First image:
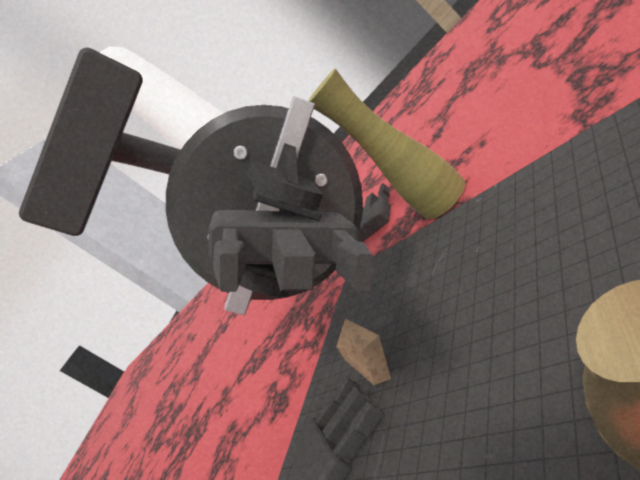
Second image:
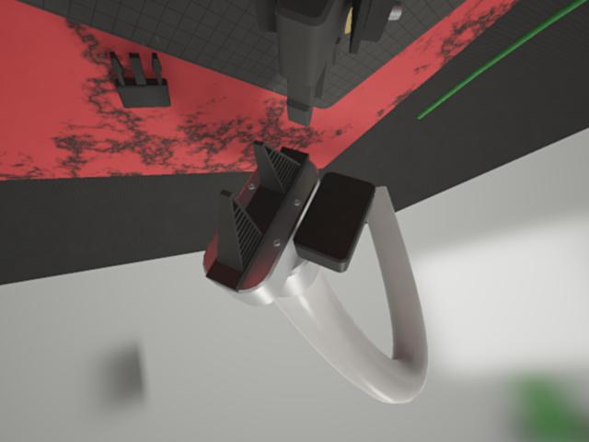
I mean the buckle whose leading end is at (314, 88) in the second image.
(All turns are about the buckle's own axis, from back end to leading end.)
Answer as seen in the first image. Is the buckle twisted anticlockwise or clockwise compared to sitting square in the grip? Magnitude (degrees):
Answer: 17° anticlockwise
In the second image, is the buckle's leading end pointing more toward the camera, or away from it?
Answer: Away
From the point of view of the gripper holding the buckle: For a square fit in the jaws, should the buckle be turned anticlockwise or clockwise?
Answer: Anticlockwise
